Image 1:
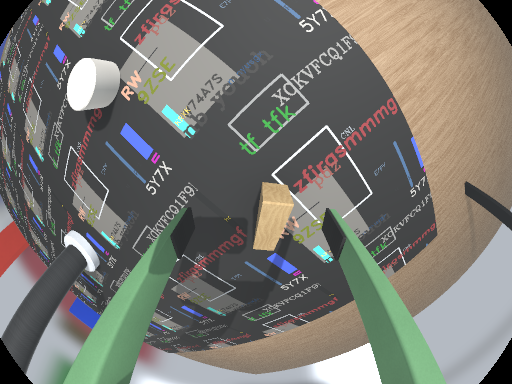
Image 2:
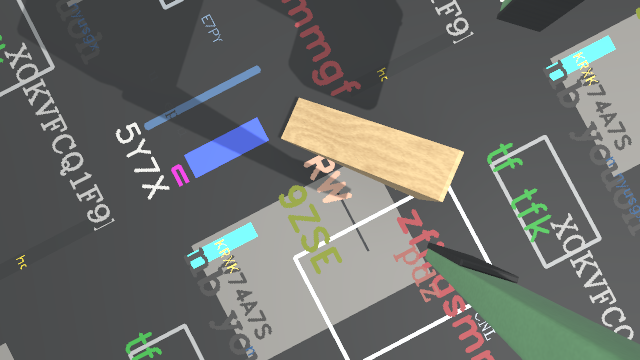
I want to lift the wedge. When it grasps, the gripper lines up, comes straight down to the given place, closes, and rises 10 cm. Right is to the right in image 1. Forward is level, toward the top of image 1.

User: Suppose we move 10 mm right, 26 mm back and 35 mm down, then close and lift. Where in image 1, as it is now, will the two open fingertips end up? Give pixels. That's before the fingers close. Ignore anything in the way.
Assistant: (220, 221) and (317, 221)

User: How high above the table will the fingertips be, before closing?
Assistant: 23 mm

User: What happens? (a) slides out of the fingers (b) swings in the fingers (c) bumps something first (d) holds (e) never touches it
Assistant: d

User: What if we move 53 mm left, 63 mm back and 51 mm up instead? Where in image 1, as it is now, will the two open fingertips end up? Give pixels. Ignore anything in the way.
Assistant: (134, 312) and (243, 333)

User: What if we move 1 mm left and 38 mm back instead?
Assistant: (201, 256) and (312, 258)

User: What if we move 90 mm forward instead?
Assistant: (178, 75) and (339, 76)

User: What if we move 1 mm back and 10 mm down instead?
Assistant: (198, 211) and (319, 212)

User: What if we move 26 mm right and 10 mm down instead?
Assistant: (233, 211) and (351, 210)

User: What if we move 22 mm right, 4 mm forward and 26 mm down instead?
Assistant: (229, 194) and (338, 195)

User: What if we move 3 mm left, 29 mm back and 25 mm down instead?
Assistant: (204, 229) and (306, 230)
